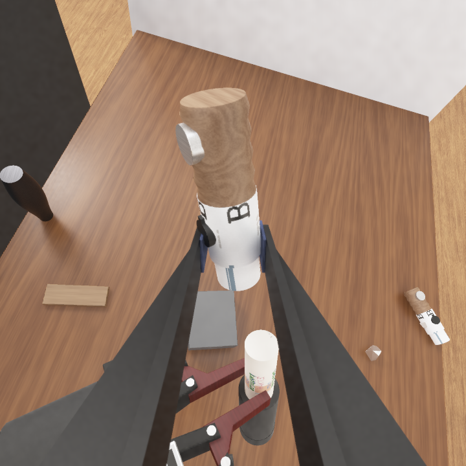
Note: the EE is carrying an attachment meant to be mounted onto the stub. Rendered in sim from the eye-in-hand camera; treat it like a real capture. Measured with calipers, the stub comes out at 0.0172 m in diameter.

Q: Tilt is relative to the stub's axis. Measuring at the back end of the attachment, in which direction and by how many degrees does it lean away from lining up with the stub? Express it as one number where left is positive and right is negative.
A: +5°
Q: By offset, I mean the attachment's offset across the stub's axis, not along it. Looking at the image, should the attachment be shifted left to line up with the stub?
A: No
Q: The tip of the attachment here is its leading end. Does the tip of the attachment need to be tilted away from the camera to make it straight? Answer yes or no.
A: yes
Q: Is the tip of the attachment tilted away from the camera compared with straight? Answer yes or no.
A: no
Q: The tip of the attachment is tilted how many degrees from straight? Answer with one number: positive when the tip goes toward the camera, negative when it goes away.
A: +2°
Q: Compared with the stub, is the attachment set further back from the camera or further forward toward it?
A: Further back
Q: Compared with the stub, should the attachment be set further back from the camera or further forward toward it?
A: Further forward
